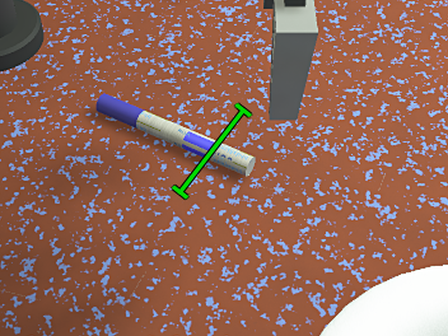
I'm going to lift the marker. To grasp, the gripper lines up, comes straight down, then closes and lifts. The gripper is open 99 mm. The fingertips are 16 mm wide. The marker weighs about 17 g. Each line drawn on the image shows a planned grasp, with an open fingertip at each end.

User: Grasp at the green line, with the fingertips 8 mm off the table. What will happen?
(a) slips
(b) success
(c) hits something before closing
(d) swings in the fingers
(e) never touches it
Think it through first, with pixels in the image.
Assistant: Open fingertips: [180, 192] and [243, 110]
Way in: clear.
The fingers overlap it by 8 mm from their tips.
Width at the pads: 15 mm
Once gripped, the pads press on it about 5° from head-on.
Weight: about 17 g
Center of mass: [172, 133], 37 mm horizontally from the middle of where it's gripped
The pads can hold that.
Answer: b
